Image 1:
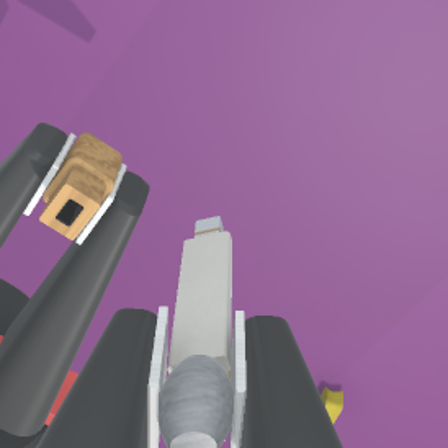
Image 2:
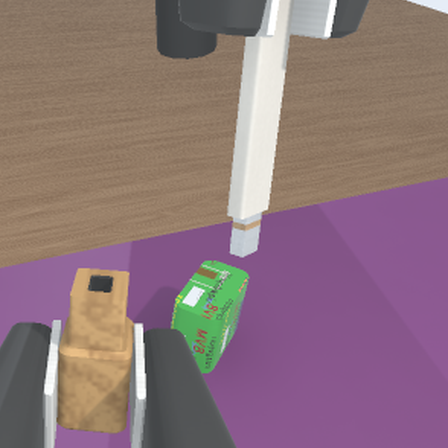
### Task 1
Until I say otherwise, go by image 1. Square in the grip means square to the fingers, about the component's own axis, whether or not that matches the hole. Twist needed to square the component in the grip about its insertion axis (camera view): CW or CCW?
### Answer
CW
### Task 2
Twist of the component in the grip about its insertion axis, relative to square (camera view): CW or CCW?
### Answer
CCW
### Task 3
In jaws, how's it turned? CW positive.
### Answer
-18°
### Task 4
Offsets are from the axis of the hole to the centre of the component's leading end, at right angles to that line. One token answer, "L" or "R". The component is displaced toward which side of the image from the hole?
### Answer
R
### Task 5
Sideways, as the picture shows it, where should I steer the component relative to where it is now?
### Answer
Further left
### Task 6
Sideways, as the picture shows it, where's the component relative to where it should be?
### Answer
Too far right
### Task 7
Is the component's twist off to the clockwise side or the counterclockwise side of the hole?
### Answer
clockwise
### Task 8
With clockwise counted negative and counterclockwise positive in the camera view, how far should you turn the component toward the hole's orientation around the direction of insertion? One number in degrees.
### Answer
+37°
